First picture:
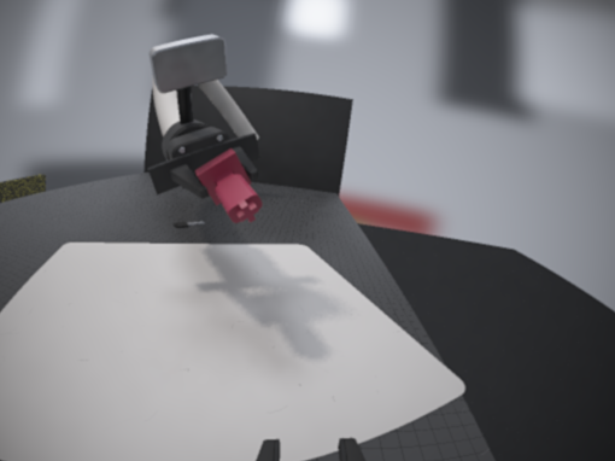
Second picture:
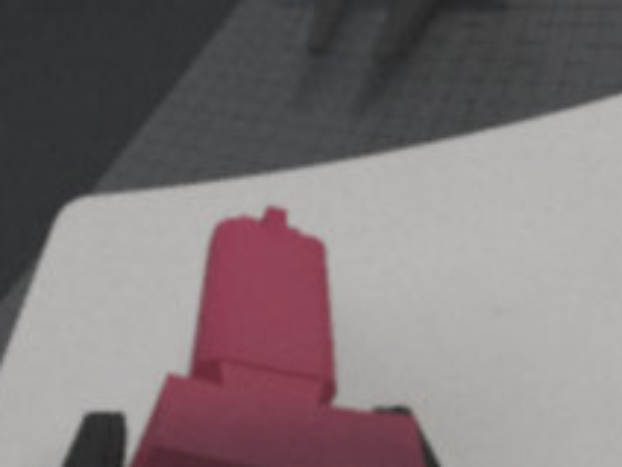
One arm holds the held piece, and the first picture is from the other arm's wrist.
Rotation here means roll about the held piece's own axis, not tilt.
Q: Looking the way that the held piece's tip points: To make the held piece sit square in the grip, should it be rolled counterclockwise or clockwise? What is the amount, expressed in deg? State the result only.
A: Counterclockwise, 16°
